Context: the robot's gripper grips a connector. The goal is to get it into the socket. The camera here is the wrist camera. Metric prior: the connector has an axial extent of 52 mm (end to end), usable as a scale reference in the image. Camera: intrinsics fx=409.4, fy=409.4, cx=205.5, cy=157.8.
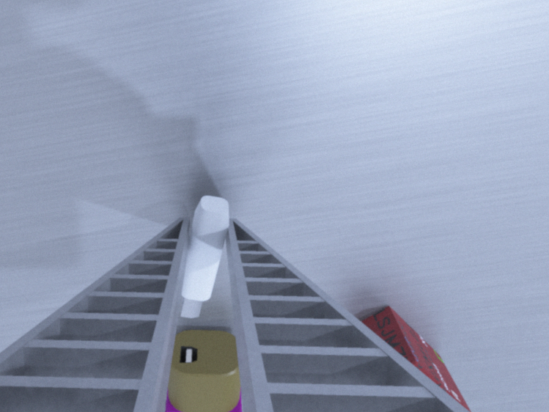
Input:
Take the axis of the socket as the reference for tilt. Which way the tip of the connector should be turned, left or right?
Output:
It should be turned to the right.

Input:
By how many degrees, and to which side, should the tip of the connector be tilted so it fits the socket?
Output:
9.7° to the right

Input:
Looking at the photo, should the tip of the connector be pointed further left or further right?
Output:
It should be pointed further right.
